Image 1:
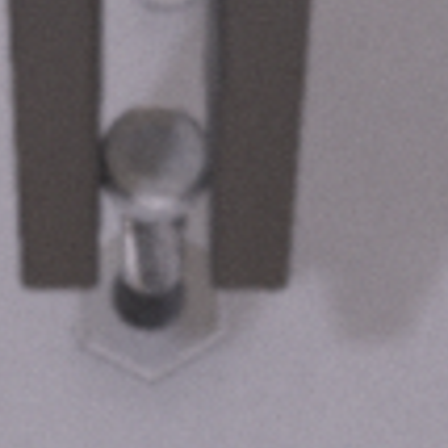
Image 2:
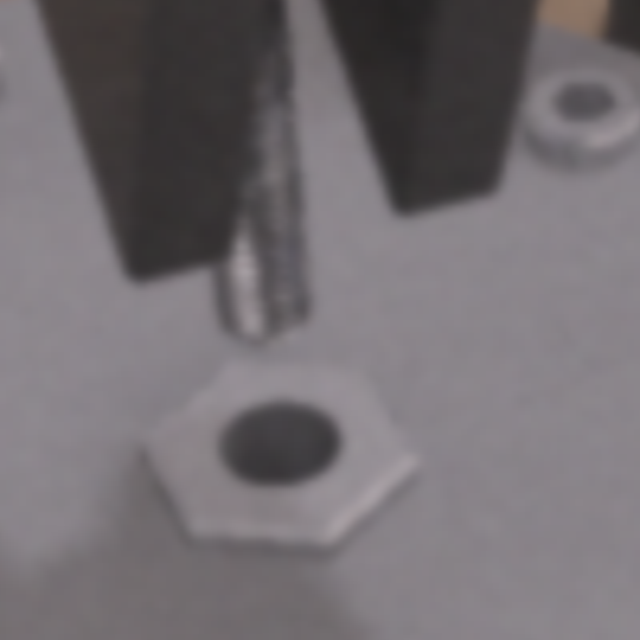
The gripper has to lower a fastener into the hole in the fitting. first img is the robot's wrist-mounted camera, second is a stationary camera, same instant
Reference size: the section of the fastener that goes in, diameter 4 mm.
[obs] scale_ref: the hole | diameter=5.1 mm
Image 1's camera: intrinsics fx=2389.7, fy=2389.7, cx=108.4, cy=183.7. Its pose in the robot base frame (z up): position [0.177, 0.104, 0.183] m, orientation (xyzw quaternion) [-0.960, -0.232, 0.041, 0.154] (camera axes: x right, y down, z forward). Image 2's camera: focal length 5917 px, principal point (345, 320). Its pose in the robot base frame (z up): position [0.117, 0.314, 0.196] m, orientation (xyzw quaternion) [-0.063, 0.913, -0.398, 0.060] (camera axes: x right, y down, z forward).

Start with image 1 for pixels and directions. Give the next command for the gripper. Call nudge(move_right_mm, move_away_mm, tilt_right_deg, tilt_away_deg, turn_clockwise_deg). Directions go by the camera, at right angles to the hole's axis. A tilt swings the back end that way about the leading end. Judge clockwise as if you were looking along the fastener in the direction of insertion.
nudge(-0.1, 0.0, 0, 0, 0)

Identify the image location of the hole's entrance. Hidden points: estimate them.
(148, 294)

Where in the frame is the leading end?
(151, 264)

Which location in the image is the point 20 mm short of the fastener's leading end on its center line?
(154, 164)

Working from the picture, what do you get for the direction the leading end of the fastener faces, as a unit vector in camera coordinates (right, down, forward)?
[0.01, 0.31, 0.95]

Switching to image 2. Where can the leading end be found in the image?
(264, 316)

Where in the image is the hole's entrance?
(279, 444)

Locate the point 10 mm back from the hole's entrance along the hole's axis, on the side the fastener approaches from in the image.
(263, 263)

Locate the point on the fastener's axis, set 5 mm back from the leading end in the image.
(256, 224)

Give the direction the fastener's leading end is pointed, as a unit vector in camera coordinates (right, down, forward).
[0.06, 0.73, 0.68]

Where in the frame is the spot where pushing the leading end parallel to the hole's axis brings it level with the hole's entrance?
(276, 444)

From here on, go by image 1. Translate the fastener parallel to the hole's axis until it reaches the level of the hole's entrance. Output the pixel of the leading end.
(150, 294)
